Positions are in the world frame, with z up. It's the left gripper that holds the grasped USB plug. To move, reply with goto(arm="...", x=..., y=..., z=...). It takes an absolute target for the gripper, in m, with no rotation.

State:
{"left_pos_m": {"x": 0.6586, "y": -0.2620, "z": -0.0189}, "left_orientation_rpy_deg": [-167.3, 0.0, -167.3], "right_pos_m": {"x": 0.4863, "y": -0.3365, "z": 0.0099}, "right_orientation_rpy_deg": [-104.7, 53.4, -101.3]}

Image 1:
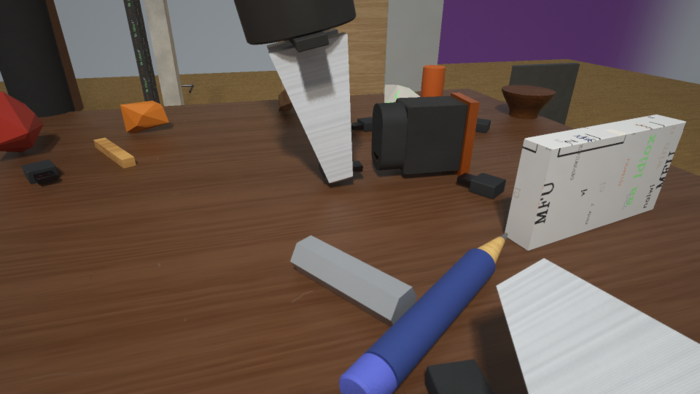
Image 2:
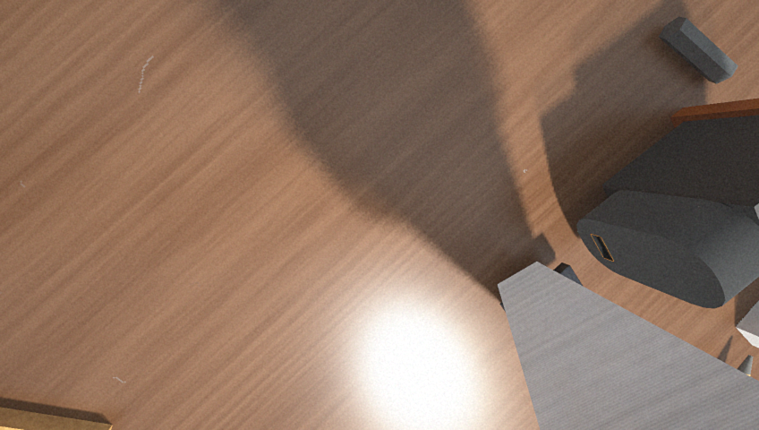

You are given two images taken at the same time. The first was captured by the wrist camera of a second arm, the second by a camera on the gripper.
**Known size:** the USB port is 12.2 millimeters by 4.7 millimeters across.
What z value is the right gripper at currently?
0.0099
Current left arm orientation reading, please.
[-167.3, 0.0, -167.3]
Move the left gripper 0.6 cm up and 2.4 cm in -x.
goto(arm="left", x=0.6346, y=-0.2620, z=-0.0129)
